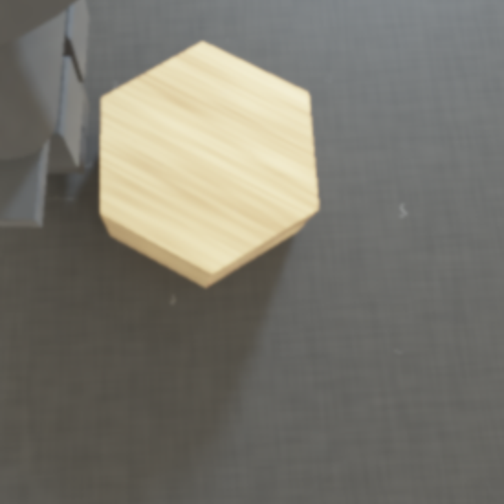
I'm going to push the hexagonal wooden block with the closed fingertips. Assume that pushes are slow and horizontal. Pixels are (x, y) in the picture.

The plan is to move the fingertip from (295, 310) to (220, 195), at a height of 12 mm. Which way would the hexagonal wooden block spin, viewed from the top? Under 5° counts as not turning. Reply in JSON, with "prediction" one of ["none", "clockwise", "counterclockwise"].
{"prediction": "none"}
